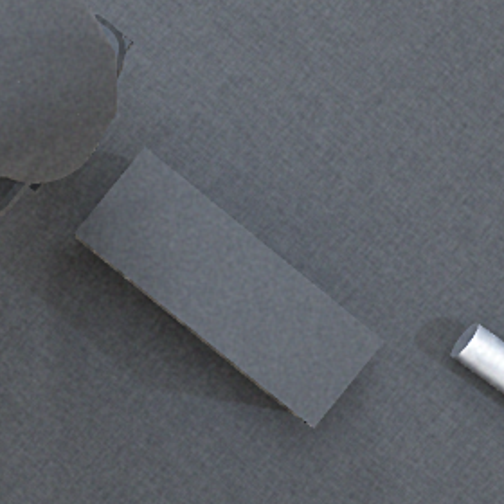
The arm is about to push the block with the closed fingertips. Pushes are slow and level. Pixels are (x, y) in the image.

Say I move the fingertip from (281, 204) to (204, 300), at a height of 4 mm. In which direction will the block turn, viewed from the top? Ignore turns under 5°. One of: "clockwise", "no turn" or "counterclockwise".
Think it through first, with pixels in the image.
In the image, it goes mostly down.
The center of mass is at (221, 287). Projected to the push's height, it's at (215, 286).
The push's line passes through the center of mass.
Pushing down, through the center of mass, slides it with almost no turn.
Answer: no turn
